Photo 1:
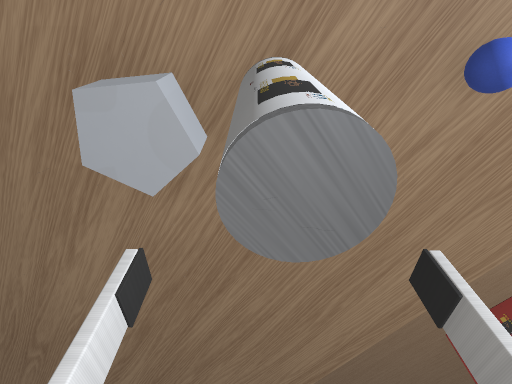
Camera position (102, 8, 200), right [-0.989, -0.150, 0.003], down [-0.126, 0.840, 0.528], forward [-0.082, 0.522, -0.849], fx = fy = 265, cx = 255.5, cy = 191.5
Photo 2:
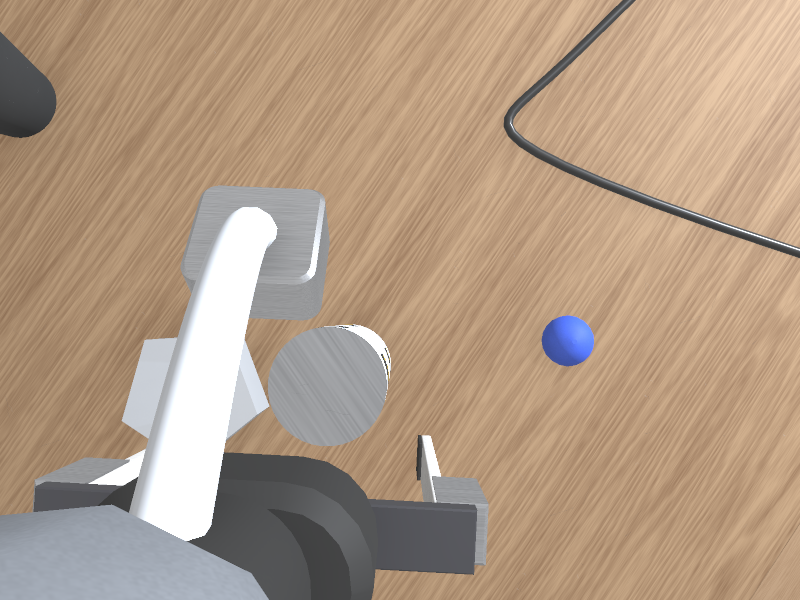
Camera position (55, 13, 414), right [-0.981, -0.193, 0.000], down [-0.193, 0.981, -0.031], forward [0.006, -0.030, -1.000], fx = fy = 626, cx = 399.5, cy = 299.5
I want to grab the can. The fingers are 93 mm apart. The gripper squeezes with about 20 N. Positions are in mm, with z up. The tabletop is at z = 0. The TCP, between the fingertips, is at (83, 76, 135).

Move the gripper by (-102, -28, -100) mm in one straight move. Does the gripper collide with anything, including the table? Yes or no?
Yes

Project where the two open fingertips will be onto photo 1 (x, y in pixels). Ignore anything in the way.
(361, 132) and (505, 133)

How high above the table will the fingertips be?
35 mm

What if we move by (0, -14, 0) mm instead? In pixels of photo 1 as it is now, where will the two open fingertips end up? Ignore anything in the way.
(145, 232) and (435, 234)

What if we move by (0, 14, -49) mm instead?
(181, 211) and (355, 212)

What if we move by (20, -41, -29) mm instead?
(112, 113) and (375, 115)
